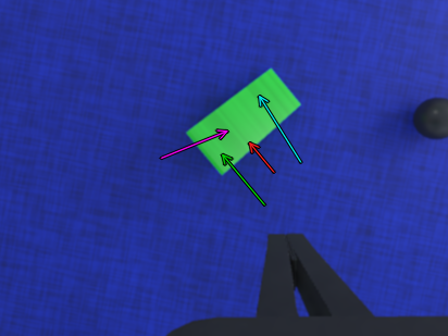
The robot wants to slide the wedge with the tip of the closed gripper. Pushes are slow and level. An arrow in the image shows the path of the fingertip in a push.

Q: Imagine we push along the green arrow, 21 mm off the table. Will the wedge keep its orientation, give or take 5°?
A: No.
